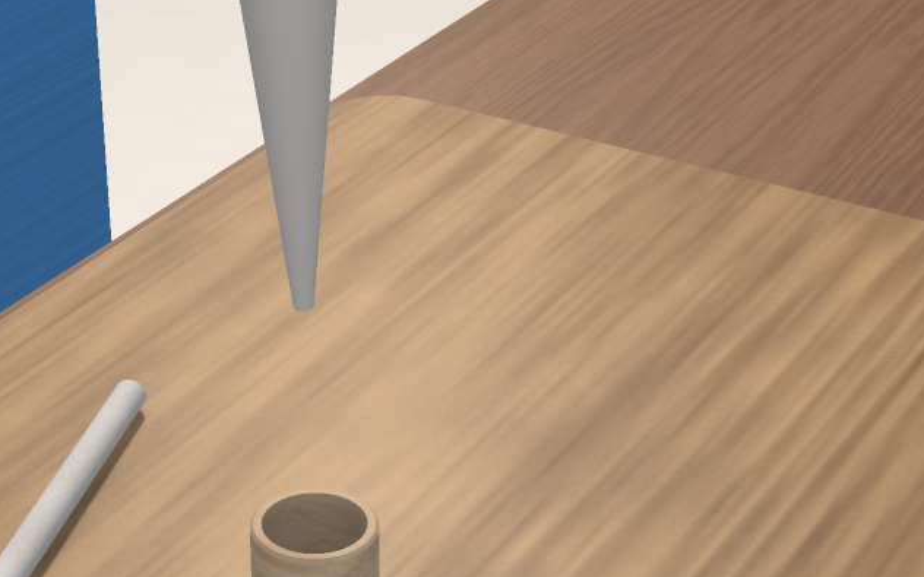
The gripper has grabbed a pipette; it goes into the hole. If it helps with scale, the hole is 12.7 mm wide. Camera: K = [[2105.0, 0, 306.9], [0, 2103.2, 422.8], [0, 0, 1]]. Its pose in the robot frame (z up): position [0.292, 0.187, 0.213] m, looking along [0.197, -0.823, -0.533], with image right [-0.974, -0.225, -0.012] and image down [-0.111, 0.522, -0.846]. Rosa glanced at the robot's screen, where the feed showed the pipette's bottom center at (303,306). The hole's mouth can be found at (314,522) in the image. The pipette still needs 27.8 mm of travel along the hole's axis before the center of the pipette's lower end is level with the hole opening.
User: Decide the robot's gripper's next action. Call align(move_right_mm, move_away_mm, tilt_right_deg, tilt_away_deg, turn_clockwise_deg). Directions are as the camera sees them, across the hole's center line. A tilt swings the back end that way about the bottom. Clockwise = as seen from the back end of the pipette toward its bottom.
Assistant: align(0.9, -3.0, 2, -1, 0)
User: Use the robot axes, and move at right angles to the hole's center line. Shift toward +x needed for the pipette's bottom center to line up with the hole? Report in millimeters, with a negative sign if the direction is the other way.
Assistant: -2
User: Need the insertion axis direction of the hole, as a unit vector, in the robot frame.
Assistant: [0.00, 0.00, -1.00]
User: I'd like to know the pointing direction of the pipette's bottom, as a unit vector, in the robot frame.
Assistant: [-0.03, 0.01, -1.00]
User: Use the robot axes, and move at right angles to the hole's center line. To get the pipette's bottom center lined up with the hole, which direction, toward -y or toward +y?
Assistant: +y
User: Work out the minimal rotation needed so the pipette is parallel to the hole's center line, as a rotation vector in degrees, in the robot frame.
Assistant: [-1, -2, 0]
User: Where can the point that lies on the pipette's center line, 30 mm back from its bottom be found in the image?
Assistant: (291,55)
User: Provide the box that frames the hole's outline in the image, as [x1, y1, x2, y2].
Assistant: [261, 493, 367, 553]
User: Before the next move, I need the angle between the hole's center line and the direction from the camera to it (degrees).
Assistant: 55°
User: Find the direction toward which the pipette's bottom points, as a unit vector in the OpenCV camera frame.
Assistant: [0.04, 0.85, 0.52]
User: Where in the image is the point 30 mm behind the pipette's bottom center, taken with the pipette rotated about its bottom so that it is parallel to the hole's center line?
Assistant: (300,57)
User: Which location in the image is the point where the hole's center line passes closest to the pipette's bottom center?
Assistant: (312,319)
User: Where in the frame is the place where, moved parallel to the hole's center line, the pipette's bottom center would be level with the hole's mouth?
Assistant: (306,508)
